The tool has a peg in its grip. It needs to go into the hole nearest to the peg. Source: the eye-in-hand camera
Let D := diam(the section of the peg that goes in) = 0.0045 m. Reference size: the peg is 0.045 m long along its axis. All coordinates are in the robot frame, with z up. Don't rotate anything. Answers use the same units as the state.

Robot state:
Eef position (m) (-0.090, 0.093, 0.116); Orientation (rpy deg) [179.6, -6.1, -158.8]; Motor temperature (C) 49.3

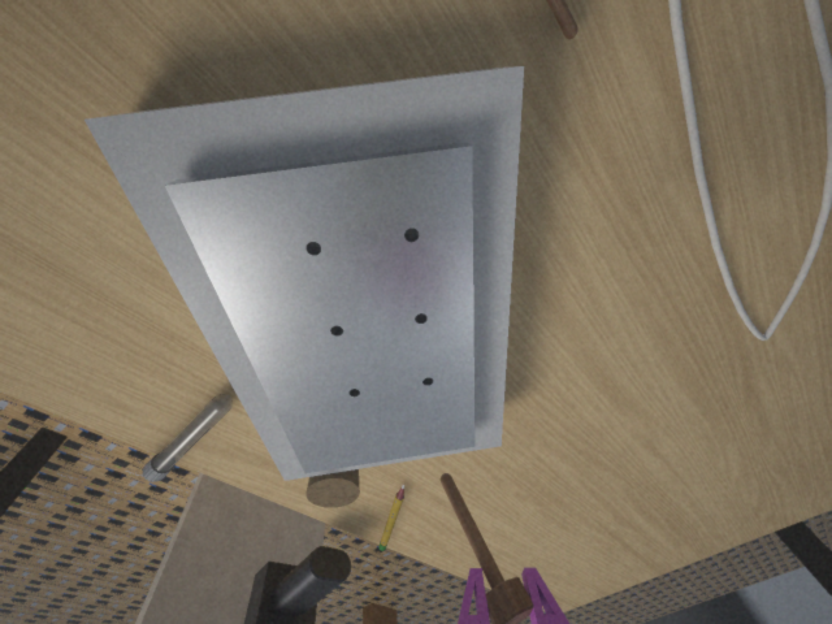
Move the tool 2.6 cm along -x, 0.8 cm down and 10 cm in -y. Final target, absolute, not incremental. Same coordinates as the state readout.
(-0.116, -0.007, 0.108)

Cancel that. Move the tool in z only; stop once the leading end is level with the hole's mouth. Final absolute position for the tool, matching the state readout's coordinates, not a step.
(-0.090, 0.093, 0.069)

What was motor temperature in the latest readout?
49.3 C
